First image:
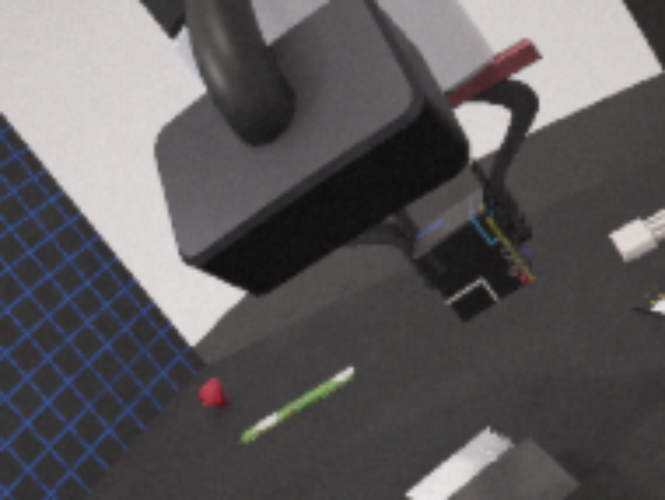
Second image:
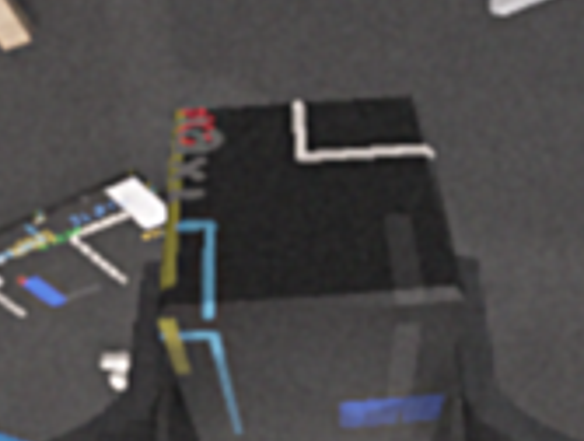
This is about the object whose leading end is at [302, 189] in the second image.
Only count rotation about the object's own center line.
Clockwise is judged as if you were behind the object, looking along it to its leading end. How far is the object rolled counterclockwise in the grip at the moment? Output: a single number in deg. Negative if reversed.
-3.9

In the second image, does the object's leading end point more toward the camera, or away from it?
Toward

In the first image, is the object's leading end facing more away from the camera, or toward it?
Toward
